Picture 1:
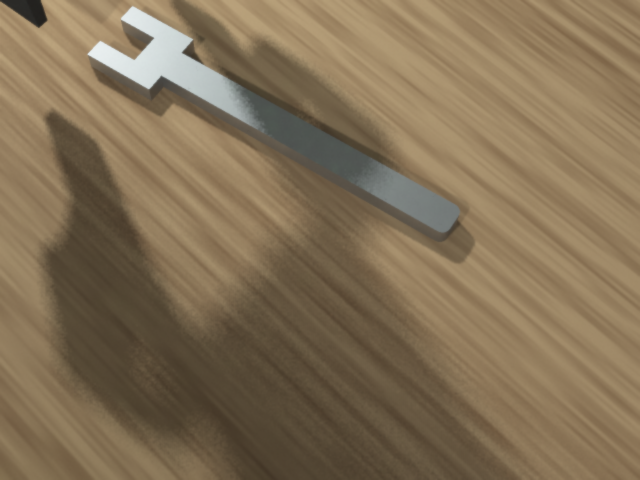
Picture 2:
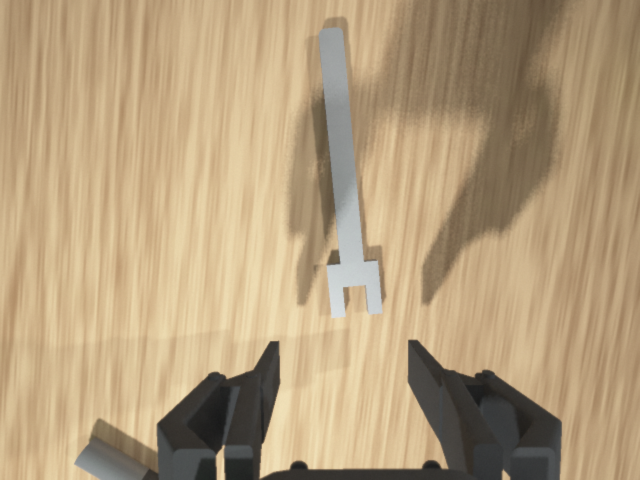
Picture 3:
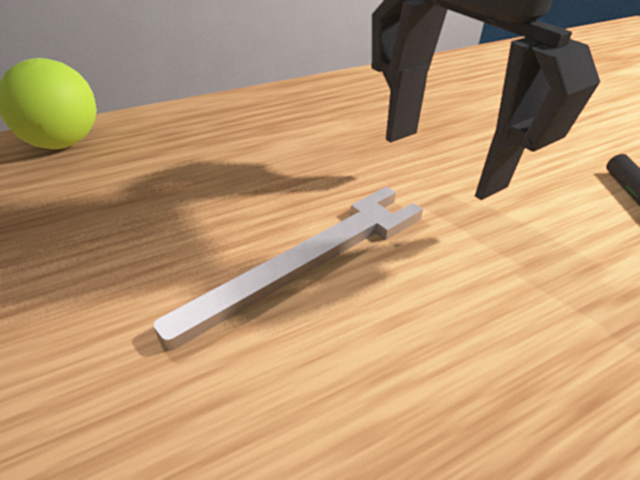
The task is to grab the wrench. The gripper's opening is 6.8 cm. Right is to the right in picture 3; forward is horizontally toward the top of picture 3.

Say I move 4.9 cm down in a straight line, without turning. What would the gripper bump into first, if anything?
The table
